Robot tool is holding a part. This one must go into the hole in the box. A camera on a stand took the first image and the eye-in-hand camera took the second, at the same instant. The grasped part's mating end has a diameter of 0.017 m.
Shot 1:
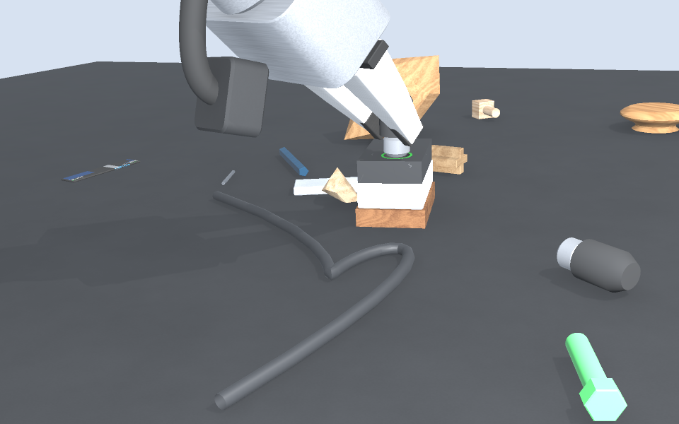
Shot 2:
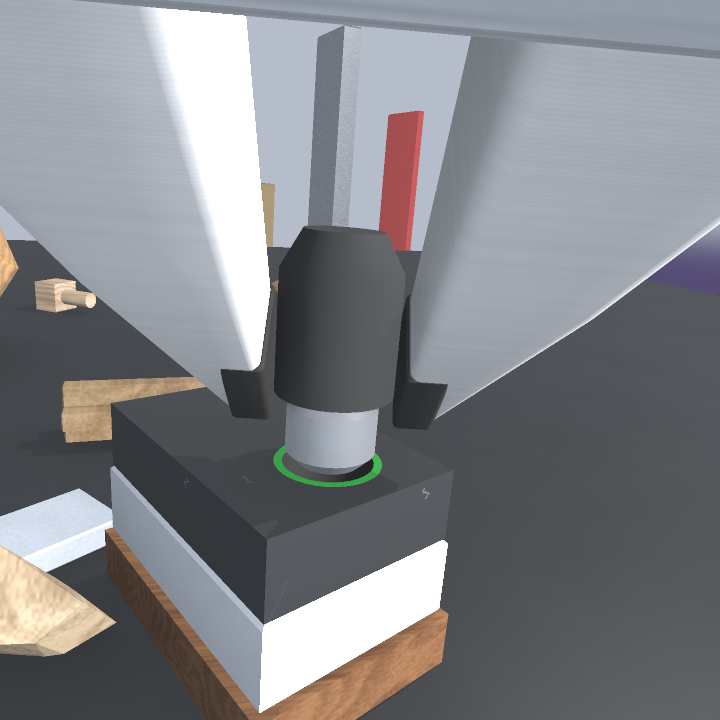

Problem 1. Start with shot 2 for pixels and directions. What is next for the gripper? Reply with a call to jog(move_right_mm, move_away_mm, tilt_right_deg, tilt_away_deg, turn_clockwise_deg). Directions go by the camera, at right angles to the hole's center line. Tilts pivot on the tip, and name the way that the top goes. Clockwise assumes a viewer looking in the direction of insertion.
jog(-0.2, 0.0, 0, 0, 0)
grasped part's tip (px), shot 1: [396, 154]
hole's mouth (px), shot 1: [396, 155]
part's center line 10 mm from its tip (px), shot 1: [396, 140]
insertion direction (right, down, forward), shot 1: [0.05, 0.95, 0.31]
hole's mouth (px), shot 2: [328, 460]
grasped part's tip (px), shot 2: [329, 460]
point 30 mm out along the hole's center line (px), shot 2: [338, 306]
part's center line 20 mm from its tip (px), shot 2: [336, 359]
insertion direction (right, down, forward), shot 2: [-0.08, 0.96, 0.28]
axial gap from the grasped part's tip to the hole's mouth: 0 mm
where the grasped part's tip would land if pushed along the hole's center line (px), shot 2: [329, 460]
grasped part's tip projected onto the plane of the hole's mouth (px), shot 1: [396, 155]

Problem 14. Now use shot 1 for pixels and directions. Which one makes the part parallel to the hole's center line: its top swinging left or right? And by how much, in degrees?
0°
